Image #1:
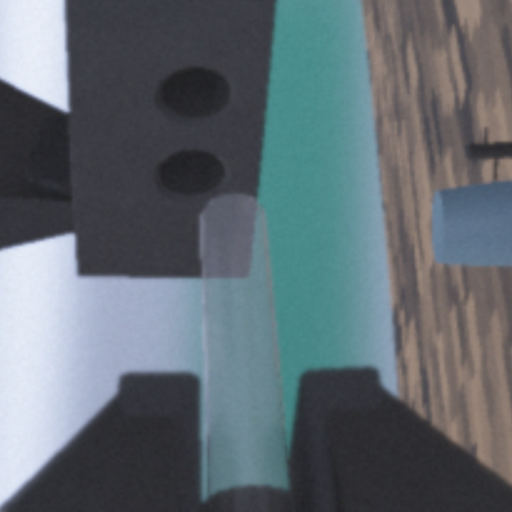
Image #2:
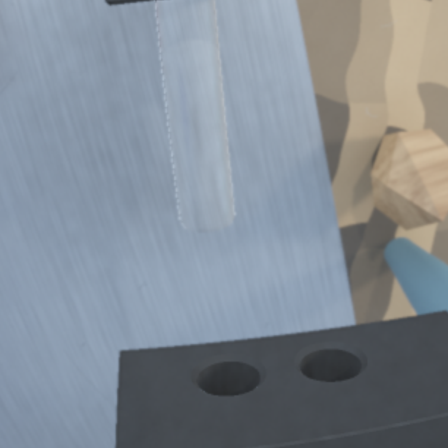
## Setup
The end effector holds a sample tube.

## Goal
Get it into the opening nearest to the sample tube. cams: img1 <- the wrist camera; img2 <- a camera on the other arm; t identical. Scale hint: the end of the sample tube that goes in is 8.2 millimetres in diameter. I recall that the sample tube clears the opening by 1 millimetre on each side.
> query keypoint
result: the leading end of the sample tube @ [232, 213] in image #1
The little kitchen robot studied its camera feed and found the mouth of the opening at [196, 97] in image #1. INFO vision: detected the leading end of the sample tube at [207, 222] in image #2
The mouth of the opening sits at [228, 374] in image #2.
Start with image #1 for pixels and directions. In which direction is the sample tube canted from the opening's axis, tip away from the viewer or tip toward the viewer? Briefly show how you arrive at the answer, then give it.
Tip at [232, 213]
30 mm back along its center line: [243, 400]
If it were straight, that would be at [246, 407]
The difference has a component of 7.1 px toward the viewer
At about 4.78 px/mm, that's 7.1 / 4.78 = 1.5 mm
Its back end leans asin(1.5 / 30) = 3° that way, so its tip points away from the viewer
=> Away
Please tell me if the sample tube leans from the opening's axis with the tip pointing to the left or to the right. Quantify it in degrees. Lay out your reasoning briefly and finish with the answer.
Tip at [232, 213]
30 mm back along its center line: [243, 400]
If it were straight, that would be at [246, 407]
The difference has a component of 2.0 px to the left
At about 9.38 px/mm, that's 2.0 / 9.38 = 0.2 mm
Its back end leans asin(0.2 / 30) = 0° that way
=> 0 degrees
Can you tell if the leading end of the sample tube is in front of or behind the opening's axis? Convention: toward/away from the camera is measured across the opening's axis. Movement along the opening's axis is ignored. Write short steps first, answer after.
Image #1: tip at [232, 213], opening at [196, 97]
Image #2: tip at [207, 222], opening at [228, 374]
Let g be the gap along the axis, d the offset away from image #1's camera, and s the offset to the right in image #1
s ≈ 4.0 mm
In image #1 it looks 15.4 mm out along the axis: 0.66 g + 0.75 d - 0.01 s = 15.4
In image #2 it looks -1.5 mm across the axis (right is positive): 0.99 d - 0.17 s = -1.5
Solving: g = 24.3 mm, d = -0.8 mm
=> In front
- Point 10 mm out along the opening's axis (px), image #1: [198, 143]
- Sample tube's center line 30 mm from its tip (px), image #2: [186, 18]
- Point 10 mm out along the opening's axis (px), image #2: [224, 320]
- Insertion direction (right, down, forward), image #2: [0.03, 0.97, 0.24]
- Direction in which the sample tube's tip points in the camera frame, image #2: [0.08, 0.96, 0.25]
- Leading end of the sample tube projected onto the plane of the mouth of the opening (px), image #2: [218, 361]
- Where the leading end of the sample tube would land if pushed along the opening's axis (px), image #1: [223, 91]
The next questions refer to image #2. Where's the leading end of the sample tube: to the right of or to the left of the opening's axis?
Left
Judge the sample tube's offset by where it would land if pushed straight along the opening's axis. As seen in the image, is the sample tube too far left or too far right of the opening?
Too far left
